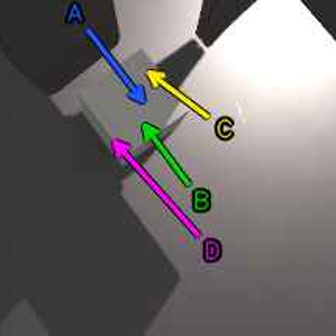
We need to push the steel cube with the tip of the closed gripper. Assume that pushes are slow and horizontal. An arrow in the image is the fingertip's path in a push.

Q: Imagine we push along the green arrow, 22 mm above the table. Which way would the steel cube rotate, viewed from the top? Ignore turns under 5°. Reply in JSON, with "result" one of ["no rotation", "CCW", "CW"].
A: {"result": "no rotation"}
